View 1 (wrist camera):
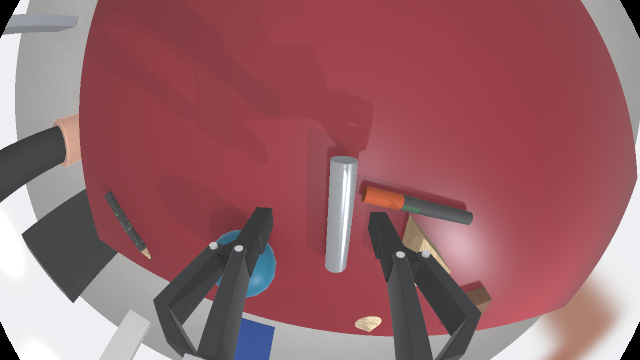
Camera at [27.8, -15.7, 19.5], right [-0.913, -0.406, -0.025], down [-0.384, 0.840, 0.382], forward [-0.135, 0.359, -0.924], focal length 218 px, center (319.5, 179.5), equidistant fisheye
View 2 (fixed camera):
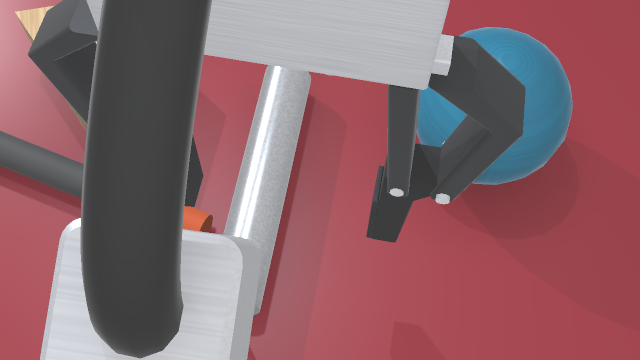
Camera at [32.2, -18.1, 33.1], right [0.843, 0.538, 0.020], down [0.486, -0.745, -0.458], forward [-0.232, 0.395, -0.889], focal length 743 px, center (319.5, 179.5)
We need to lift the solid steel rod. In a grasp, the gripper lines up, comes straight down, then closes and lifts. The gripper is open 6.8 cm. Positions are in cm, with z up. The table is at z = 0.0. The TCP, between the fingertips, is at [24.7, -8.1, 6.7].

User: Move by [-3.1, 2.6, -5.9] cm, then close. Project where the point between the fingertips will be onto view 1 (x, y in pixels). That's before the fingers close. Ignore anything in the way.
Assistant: [339, 217]

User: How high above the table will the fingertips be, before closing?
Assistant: 0.7 cm

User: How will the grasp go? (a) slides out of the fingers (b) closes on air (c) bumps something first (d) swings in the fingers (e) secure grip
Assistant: e

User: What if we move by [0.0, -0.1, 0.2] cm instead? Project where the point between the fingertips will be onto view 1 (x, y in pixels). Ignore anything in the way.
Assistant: [321, 219]

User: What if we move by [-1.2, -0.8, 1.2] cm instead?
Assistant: [342, 227]

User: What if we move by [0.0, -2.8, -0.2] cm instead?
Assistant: [338, 184]

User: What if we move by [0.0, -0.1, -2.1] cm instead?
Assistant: [321, 204]

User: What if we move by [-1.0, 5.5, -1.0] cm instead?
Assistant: [306, 264]

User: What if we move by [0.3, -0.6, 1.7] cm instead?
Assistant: [319, 225]

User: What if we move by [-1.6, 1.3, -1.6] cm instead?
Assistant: [333, 227]
